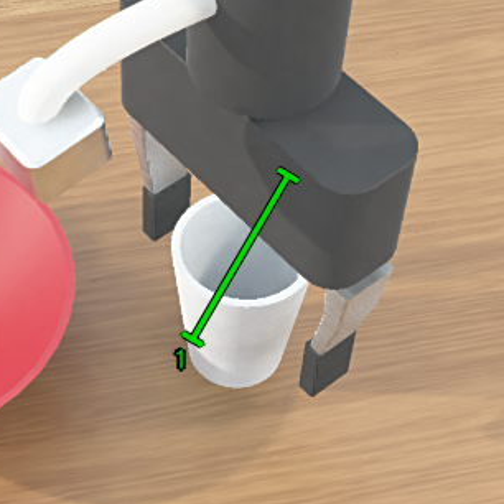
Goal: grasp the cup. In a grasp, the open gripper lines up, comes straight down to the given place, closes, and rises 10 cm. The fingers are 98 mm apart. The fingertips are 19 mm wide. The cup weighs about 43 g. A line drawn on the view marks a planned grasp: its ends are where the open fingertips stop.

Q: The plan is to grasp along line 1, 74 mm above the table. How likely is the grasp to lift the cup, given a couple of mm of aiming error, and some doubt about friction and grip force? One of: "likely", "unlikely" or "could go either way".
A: likely
